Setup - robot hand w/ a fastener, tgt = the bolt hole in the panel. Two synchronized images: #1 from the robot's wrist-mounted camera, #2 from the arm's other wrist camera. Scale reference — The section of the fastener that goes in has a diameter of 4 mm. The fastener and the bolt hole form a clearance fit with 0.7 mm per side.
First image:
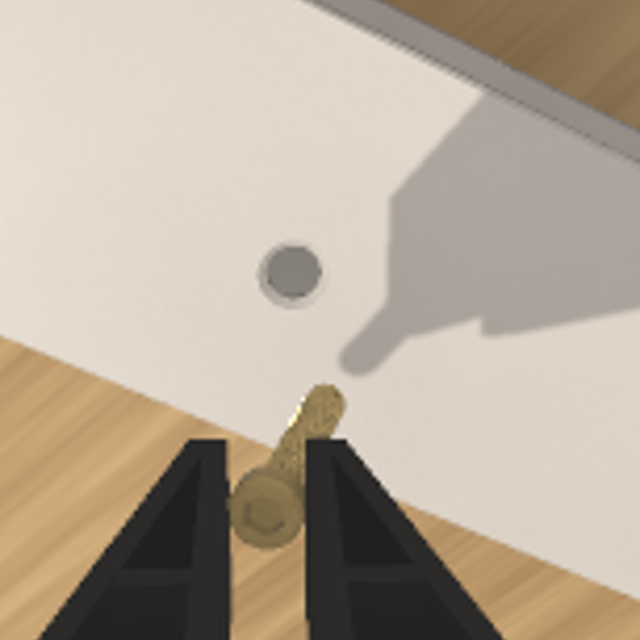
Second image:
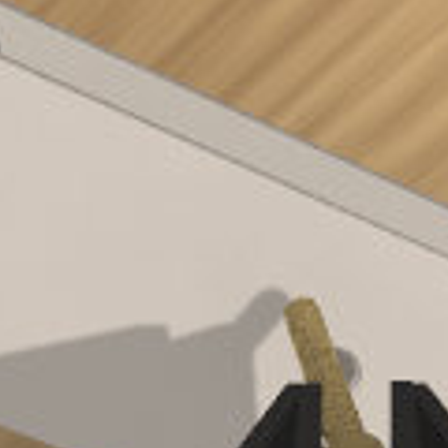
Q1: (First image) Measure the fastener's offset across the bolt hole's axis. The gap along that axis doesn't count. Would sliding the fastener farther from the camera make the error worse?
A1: Yes

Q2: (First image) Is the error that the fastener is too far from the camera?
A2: Yes
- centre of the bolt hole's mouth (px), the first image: (294, 275)
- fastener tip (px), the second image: (301, 311)

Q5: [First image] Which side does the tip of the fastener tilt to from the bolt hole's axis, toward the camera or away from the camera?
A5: away

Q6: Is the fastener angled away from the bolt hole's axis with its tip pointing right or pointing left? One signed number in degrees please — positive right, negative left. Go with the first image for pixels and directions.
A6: 11

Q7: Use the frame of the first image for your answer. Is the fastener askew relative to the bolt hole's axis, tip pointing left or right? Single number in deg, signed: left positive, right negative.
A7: -11
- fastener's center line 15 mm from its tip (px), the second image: (328, 389)
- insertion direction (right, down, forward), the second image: [-0.01, -0.52, 0.85]
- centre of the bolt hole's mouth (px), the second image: (331, 373)
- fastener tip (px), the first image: (326, 402)
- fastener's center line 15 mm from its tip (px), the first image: (297, 454)
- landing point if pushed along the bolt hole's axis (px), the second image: (303, 288)

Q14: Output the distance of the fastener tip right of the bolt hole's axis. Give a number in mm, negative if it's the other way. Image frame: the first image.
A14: 2.2
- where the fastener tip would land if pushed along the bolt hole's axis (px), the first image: (323, 375)
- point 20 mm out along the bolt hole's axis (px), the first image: (298, 359)
